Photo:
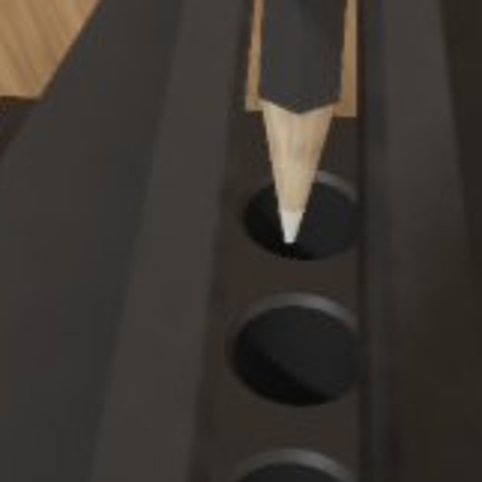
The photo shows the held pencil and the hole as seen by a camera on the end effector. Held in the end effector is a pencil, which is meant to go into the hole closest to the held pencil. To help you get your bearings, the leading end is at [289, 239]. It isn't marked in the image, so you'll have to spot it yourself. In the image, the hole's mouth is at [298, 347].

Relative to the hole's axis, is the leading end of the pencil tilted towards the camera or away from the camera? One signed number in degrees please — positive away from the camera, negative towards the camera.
1
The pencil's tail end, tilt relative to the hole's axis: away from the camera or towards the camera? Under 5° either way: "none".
none
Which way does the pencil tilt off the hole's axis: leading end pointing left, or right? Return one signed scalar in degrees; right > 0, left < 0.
0
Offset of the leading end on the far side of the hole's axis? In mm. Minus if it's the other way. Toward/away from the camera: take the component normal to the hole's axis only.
-3
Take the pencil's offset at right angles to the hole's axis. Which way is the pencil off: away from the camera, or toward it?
toward
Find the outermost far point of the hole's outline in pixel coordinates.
[300, 299]
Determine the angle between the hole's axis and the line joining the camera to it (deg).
44
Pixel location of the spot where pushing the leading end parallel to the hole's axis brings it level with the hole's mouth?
[282, 363]
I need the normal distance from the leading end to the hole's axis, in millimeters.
3
